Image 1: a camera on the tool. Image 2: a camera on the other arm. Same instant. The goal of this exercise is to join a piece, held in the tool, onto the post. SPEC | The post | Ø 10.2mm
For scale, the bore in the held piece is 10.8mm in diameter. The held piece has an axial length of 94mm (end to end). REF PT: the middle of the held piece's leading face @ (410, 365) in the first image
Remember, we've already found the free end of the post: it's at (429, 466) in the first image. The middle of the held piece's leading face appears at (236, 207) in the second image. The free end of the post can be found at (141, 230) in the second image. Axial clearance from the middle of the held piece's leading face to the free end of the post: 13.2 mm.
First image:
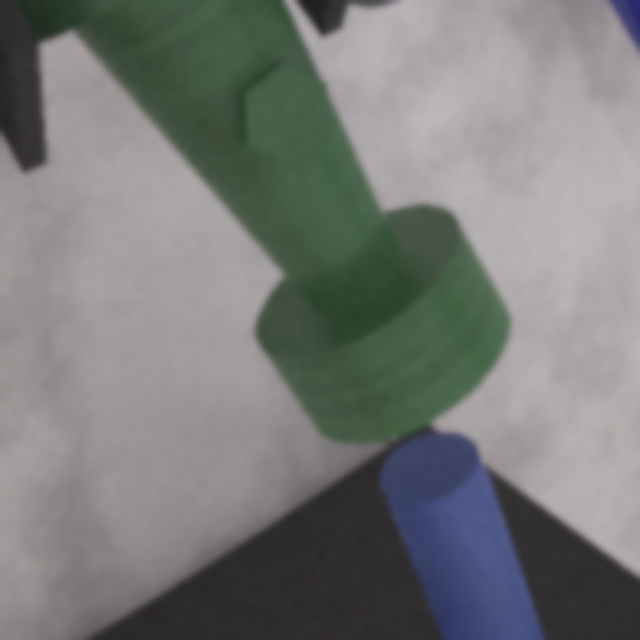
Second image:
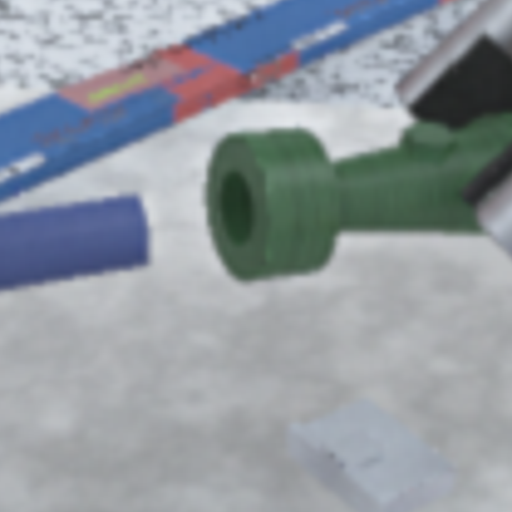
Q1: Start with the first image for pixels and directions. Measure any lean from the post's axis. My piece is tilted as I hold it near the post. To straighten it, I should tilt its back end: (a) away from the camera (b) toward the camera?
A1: b

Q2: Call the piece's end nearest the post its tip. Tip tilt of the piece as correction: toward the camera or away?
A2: As correction, the tip should be tilted 4.4° away from the camera.

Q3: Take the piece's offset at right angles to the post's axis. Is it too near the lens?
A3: Yes

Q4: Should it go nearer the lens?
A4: No
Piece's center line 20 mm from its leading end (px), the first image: (303, 196)
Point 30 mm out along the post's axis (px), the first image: (331, 217)
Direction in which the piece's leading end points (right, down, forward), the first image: [0.55, 0.80, 0.24]
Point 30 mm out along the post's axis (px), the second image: (346, 196)
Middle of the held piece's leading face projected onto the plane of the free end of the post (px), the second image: (143, 222)
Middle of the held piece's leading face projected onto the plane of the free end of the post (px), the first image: (449, 467)

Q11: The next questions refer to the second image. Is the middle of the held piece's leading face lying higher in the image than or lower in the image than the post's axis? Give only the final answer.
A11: Higher

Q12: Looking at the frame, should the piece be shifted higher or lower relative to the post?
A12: Lower
